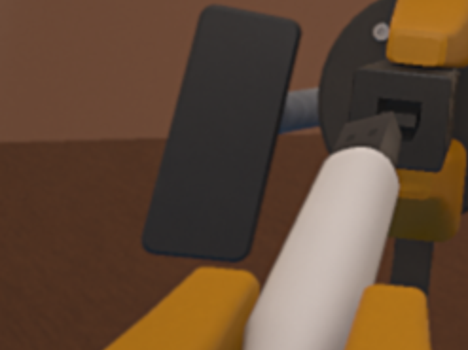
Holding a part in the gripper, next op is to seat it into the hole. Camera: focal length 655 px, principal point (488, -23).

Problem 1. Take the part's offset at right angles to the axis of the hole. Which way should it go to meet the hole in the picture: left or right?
Right

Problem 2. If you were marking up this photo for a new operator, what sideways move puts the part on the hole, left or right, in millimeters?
Right, 1.3 mm

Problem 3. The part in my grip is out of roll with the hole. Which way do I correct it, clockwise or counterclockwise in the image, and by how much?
Clockwise, by 22°.

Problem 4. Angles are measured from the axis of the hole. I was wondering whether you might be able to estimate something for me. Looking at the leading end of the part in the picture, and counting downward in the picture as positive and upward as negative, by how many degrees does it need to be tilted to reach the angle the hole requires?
+21°
